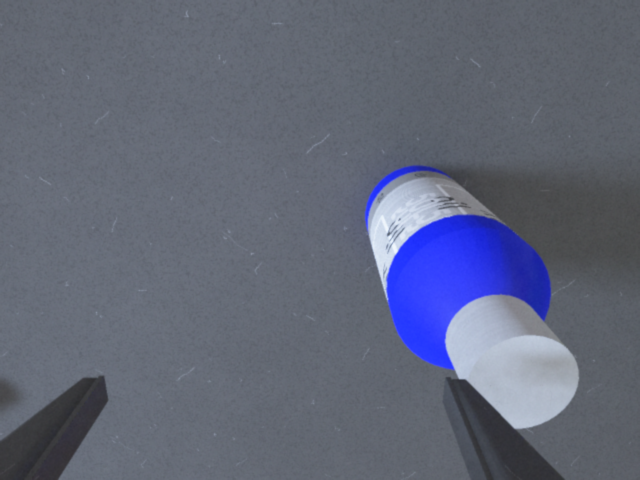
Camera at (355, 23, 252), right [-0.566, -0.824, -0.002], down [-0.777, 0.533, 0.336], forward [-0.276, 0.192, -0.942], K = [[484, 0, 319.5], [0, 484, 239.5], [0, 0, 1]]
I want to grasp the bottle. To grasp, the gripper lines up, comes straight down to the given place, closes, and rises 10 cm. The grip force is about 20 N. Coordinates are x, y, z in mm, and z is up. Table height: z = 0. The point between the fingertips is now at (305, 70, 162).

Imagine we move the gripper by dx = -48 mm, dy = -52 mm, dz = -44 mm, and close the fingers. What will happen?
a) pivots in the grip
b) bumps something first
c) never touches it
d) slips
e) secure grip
e

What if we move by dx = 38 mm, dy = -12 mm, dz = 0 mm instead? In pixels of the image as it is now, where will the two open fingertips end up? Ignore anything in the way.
(15, 224) and (397, 225)

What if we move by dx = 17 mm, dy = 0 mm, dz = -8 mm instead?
(70, 316) and (399, 317)

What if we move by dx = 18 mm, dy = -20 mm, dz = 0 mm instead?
(117, 282) and (483, 284)

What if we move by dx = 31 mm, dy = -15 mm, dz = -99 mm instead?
(187, 157) and (378, 158)
